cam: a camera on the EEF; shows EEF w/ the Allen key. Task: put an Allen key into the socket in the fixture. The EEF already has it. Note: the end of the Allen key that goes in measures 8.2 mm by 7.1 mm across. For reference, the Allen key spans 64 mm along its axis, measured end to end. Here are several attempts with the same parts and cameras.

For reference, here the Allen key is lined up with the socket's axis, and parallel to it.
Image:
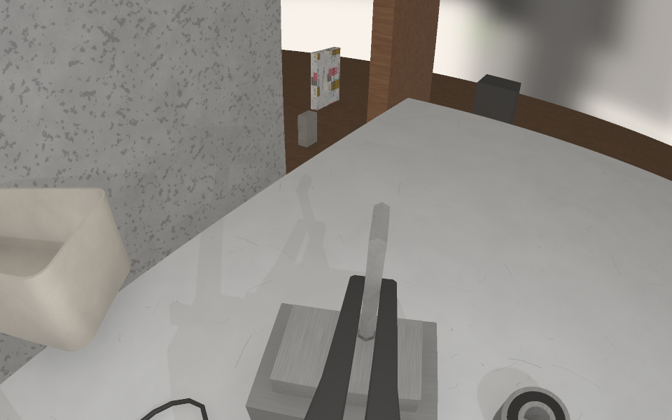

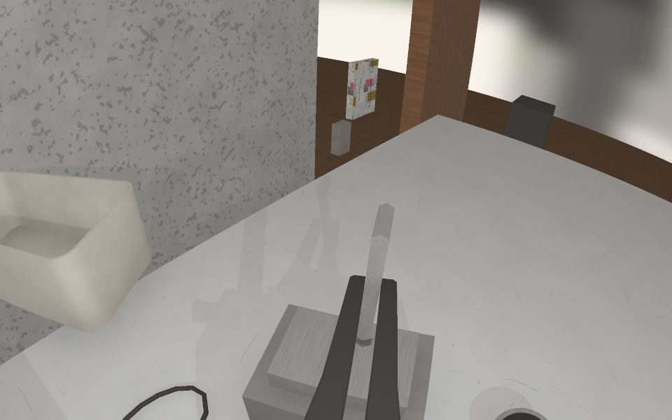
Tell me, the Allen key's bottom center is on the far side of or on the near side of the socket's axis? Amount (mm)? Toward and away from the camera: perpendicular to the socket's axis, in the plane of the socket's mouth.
5 mm to the near side
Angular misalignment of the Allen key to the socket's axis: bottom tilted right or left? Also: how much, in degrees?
1.3° left
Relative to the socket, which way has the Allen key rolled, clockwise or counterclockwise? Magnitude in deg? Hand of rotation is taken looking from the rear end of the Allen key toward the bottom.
3.0° counterclockwise
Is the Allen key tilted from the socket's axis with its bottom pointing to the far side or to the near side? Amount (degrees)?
2.0° to the near side
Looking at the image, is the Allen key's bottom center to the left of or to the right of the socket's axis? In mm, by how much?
1 mm left

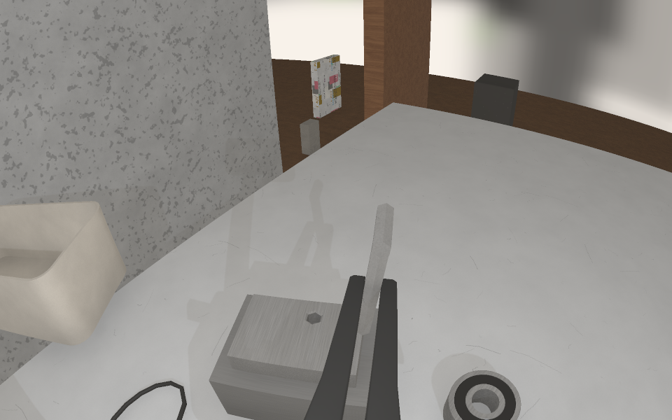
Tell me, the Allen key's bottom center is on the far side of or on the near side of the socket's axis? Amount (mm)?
20 mm to the near side
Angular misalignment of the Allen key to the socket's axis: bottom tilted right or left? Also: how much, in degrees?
6.0° left
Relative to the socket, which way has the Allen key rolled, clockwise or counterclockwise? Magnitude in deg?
0.0°
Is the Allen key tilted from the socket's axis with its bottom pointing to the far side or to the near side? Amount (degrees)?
4.8° to the far side
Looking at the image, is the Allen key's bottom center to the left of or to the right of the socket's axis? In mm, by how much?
26 mm right
